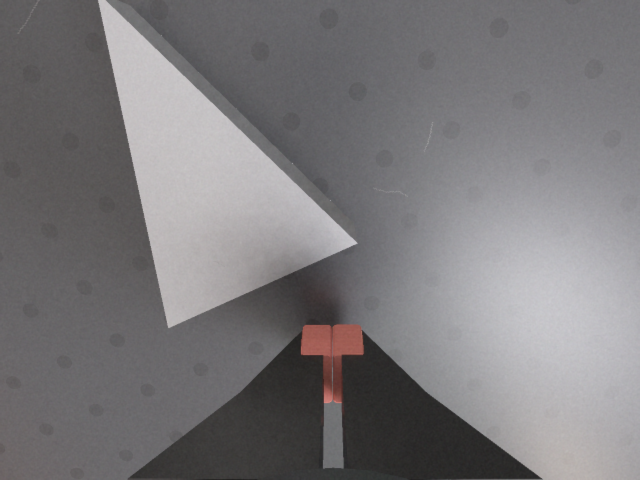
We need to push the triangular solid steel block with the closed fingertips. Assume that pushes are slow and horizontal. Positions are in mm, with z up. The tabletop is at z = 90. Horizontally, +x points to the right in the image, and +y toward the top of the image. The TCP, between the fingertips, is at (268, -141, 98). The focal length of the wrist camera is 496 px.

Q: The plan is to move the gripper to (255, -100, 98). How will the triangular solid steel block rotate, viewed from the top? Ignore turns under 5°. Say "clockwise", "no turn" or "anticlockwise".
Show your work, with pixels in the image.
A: The push goes from (332, 347) to (288, 227).
In the image, it goes mostly up.
The center of mass is at (219, 191).
The push's line passes right of the center of mass.
Pushing up, right of the center of mass, turns it counterclockwise.
Answer: anticlockwise
